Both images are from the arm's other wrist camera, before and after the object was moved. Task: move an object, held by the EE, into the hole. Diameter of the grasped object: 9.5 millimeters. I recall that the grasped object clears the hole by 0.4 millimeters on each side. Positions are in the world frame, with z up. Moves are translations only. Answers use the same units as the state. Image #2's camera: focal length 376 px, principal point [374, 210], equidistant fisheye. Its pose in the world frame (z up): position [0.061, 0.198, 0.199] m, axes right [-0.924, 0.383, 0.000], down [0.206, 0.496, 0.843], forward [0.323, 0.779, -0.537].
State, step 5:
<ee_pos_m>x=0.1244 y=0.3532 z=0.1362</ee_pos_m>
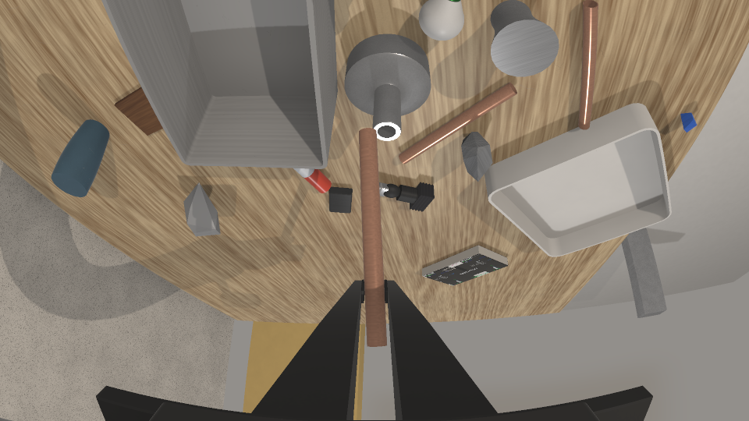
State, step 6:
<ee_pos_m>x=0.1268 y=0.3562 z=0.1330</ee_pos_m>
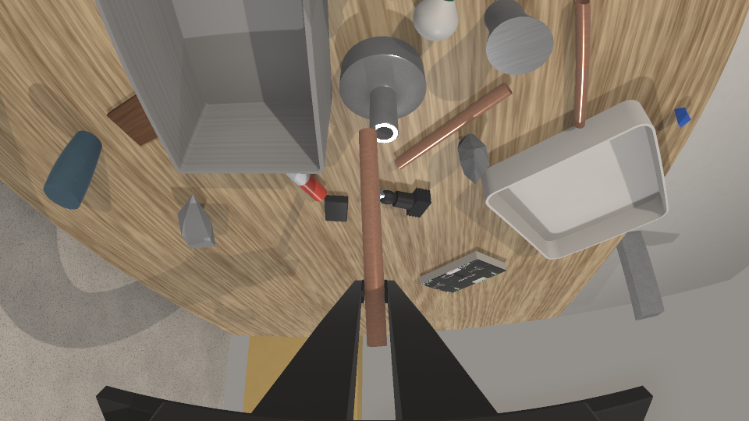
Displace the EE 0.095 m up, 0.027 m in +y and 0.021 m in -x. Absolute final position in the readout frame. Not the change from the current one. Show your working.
Now at x=0.1268 y=0.3562 z=0.1330
Move by x=-0.0210 y=0.0270 z=0.0950
x: 0.1268 - 0.0210 = 0.1058
y: 0.3562 + 0.0270 = 0.3832
z: 0.1330 + 0.0950 = 0.2280
Answer: x=0.1058 y=0.3832 z=0.2280

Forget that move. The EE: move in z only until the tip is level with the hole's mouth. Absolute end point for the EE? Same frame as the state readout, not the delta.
x=0.1268 y=0.3562 z=0.1314

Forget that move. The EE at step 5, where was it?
x=0.1244 y=0.3532 z=0.1362
